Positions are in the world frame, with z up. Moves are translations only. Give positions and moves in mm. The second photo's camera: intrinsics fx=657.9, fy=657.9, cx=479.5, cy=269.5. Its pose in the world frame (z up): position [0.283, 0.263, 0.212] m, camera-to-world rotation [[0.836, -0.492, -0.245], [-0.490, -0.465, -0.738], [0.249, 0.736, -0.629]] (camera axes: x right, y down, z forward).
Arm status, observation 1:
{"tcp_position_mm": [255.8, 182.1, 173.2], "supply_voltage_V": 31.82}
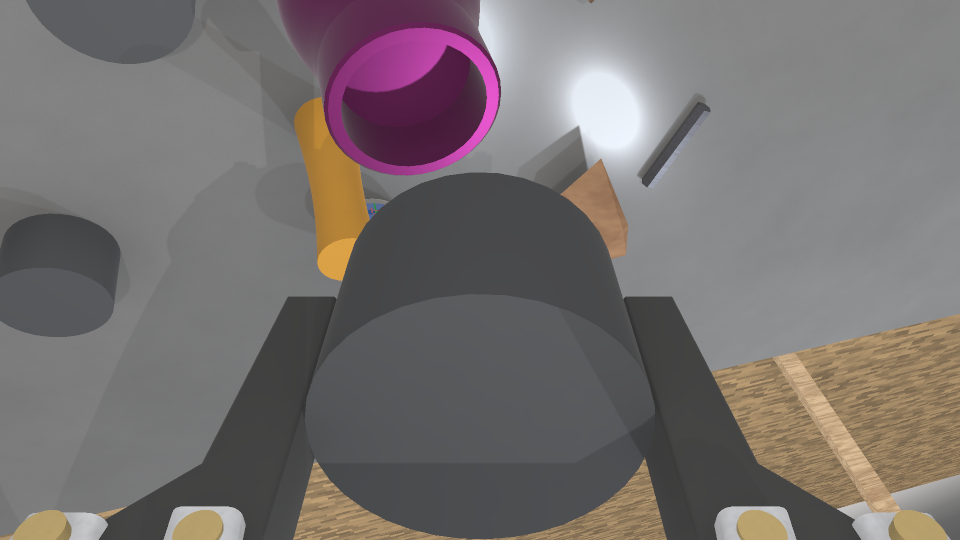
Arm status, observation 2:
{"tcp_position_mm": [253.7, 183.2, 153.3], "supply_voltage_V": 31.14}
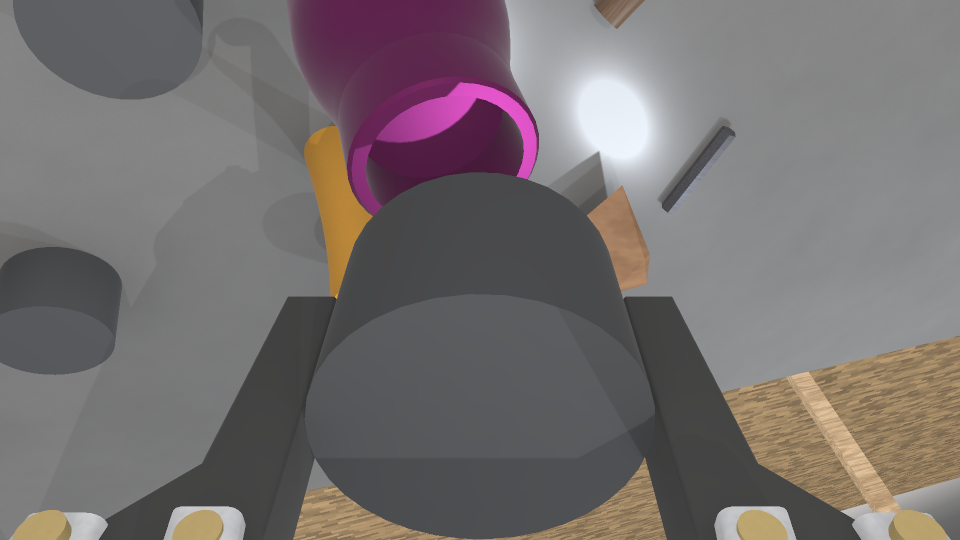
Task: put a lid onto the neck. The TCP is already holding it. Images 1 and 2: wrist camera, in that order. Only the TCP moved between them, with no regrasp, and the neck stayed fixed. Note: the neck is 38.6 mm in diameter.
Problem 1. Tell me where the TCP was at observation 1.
[255.8, 182.1, 173.2]
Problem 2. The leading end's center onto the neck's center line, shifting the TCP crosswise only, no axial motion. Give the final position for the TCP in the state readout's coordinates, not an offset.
[255.1, 182.3, 153.3]
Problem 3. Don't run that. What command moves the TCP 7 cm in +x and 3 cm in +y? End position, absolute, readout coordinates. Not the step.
[323.7, 213.2, 153.3]
